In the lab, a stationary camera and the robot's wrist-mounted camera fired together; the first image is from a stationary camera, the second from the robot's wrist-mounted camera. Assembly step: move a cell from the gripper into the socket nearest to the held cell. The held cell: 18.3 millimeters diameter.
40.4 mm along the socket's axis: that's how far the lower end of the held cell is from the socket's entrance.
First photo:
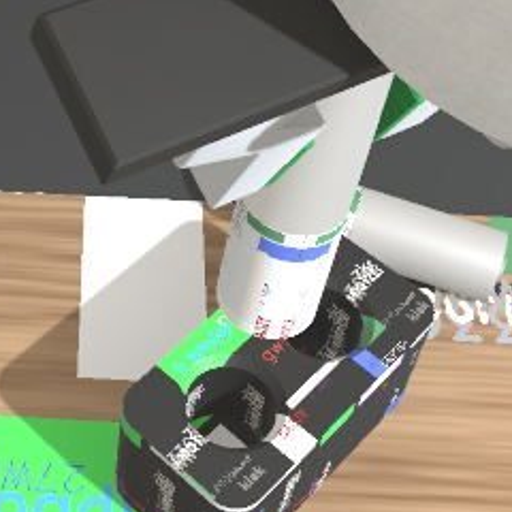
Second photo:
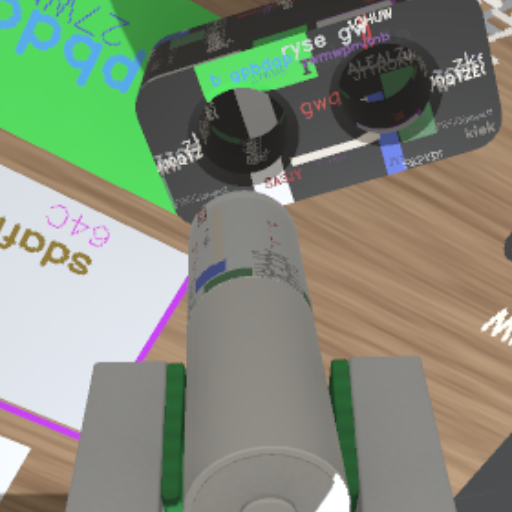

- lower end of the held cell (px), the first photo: (265, 298)
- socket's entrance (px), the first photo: (231, 401)
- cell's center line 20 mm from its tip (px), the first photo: (285, 228)
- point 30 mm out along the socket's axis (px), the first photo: (250, 318)
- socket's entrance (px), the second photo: (243, 135)
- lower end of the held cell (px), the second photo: (243, 238)
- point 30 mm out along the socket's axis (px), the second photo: (243, 197)
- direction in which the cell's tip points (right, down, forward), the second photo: [-0.07, -0.49, 0.87]
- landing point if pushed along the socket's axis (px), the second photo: (243, 148)
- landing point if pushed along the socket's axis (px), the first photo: (239, 412)
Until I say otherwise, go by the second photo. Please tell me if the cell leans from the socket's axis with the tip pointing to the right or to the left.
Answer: left
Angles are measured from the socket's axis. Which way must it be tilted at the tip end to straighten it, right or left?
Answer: right
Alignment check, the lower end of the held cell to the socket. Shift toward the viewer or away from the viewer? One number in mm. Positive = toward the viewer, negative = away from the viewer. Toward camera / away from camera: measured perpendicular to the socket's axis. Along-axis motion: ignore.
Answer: 2.9
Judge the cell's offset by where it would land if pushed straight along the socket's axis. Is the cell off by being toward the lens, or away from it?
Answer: Away from the lens, 2.9 mm.
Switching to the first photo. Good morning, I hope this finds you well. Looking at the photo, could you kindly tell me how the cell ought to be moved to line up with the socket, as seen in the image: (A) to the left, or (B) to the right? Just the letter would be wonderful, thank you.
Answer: A
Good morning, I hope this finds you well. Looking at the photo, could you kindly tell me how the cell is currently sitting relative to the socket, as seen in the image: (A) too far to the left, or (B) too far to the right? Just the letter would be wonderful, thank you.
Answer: B
